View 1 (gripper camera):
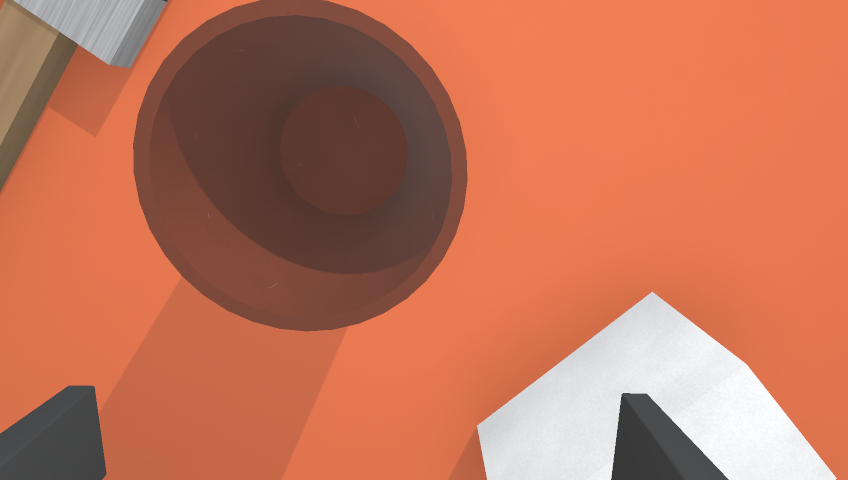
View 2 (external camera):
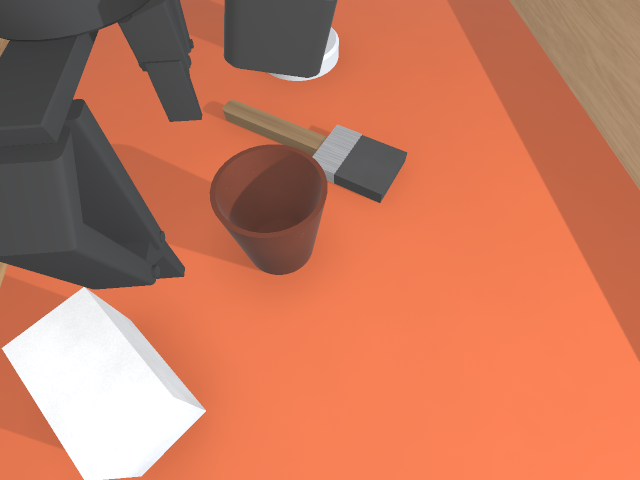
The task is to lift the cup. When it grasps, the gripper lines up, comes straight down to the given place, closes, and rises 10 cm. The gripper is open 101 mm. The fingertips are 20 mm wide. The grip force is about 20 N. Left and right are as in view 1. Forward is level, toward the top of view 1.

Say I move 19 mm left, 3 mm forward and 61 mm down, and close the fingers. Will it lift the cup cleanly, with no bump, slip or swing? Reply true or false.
false

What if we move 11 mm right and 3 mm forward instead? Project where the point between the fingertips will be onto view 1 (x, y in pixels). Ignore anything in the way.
(418, 421)

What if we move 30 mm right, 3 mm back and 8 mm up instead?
(518, 472)
